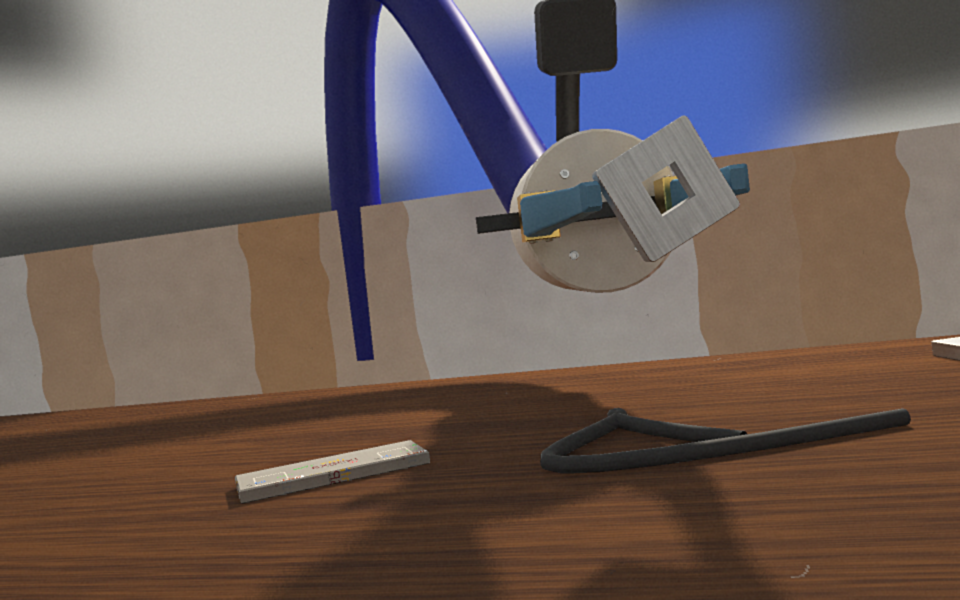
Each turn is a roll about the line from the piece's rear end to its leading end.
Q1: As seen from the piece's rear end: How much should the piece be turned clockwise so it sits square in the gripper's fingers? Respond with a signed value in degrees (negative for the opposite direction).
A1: -26
